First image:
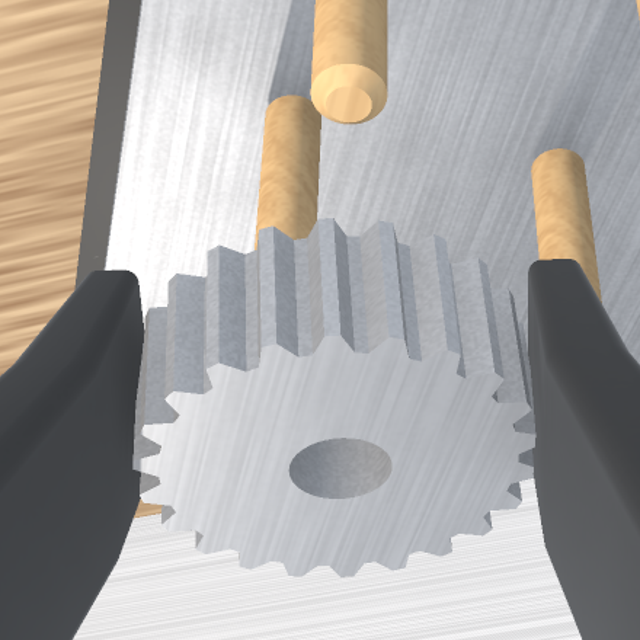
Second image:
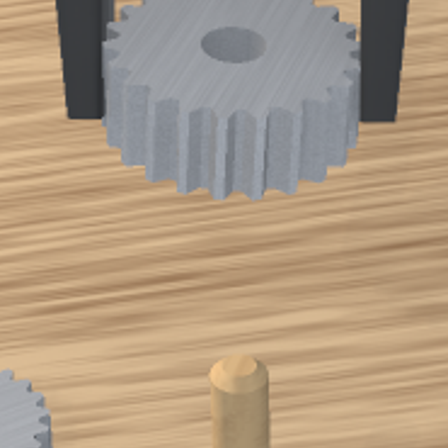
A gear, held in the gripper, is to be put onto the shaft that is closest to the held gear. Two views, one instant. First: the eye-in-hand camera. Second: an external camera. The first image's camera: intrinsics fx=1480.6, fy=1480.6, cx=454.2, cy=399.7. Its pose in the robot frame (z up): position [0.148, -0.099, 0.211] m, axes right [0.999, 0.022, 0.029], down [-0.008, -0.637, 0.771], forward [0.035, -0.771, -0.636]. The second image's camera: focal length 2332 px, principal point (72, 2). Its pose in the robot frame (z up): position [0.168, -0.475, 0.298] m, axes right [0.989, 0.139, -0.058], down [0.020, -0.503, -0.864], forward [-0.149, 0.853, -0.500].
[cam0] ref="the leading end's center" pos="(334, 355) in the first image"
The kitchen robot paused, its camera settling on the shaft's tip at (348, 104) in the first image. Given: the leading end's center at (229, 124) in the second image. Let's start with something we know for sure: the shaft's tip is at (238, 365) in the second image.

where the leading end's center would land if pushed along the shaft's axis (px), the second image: (236, 352)
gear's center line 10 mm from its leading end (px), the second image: (232, 63)
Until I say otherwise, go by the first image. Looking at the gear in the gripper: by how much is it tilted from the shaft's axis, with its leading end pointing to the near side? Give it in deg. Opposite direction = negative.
1
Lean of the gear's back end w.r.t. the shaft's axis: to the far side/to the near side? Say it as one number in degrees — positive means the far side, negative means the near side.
1
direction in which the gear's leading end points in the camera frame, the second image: [-0.01, 0.85, 0.52]
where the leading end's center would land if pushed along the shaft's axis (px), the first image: (342, 83)
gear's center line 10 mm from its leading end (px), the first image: (339, 441)
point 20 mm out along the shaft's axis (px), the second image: (235, 254)
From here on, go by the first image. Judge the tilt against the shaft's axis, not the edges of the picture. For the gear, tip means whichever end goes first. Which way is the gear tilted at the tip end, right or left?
Left
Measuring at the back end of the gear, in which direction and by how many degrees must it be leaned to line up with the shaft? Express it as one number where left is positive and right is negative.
+4°
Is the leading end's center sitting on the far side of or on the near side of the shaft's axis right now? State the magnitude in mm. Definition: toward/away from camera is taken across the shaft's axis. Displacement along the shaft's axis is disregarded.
2.9 mm to the near side
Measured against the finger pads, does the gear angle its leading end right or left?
left
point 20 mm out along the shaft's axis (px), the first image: (345, 229)
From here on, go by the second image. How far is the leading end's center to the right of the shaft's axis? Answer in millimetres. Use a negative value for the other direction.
-0.3
